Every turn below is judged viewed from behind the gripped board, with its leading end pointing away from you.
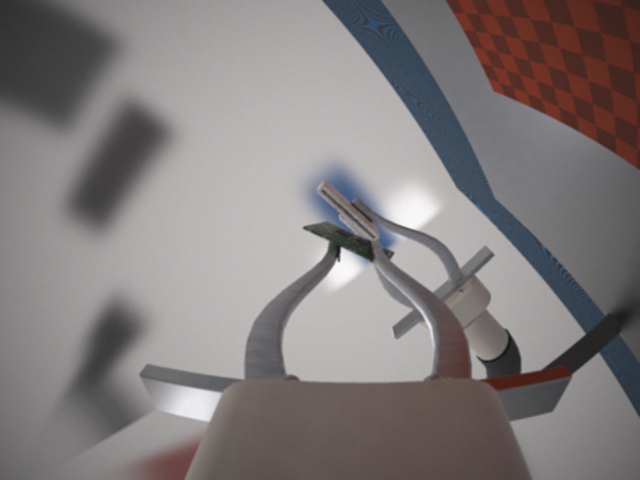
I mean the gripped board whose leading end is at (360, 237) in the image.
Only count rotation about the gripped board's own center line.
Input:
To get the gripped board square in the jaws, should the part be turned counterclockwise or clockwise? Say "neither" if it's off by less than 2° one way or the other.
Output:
Counterclockwise

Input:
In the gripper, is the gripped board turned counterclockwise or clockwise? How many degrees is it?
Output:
Clockwise, 23.0°
